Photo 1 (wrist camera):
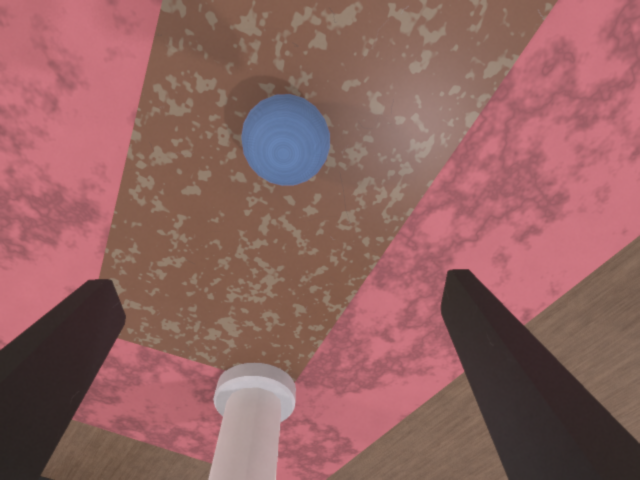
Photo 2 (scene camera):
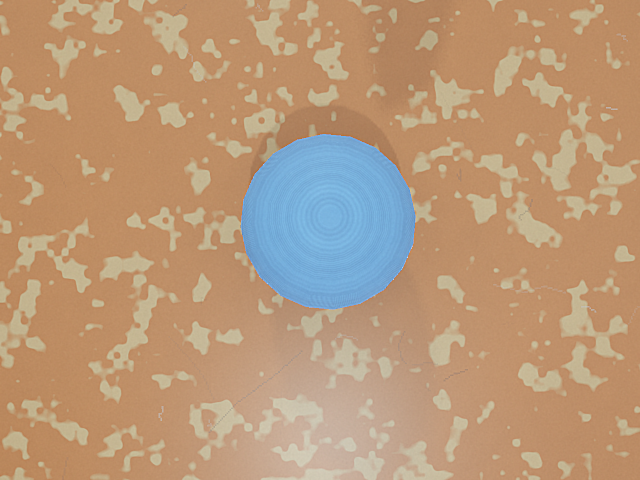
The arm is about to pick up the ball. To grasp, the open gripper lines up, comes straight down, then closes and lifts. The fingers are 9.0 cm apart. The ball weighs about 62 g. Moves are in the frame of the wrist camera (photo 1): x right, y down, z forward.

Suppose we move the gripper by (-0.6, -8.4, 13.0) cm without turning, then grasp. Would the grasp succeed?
Yes.

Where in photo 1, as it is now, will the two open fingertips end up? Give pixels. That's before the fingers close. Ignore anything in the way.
(225, 136) and (363, 132)

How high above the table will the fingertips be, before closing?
3.3 cm

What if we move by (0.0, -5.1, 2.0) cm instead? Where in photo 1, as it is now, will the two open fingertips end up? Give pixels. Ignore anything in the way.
(153, 134) and (422, 127)

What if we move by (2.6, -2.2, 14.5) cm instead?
(276, 231) and (407, 228)

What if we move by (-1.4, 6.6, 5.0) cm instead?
(153, 435) and (367, 428)
